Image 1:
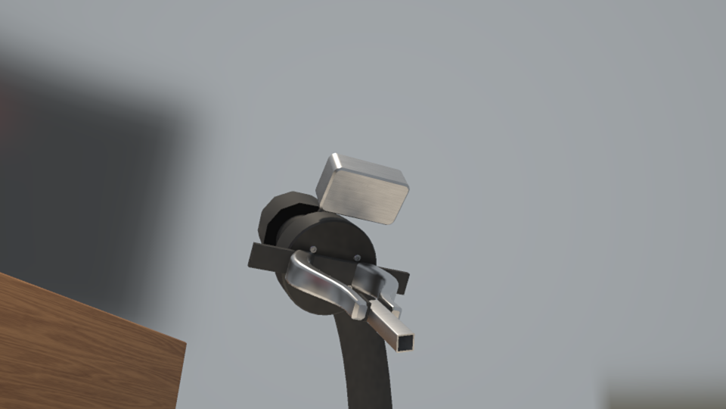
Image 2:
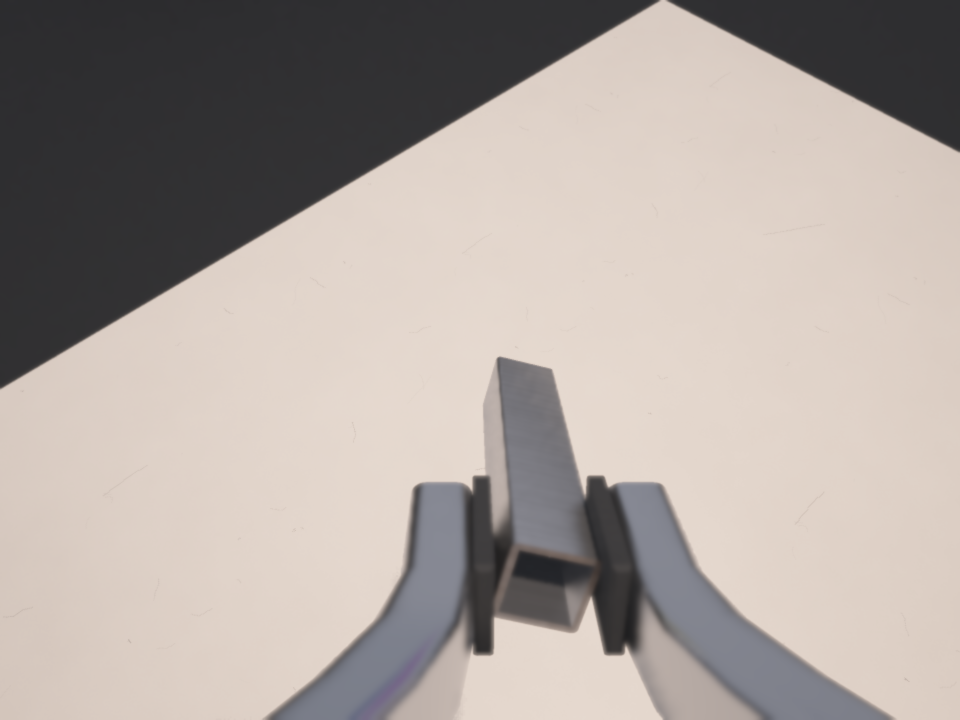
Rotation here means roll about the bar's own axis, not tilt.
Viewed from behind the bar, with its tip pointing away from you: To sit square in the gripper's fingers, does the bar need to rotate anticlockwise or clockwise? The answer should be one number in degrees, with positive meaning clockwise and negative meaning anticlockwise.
-14
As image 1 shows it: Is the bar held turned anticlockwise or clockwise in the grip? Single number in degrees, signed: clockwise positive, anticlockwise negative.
-14
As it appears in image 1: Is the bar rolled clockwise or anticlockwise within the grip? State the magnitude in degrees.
Anticlockwise, 14 deg
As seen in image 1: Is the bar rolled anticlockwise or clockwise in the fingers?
Anticlockwise
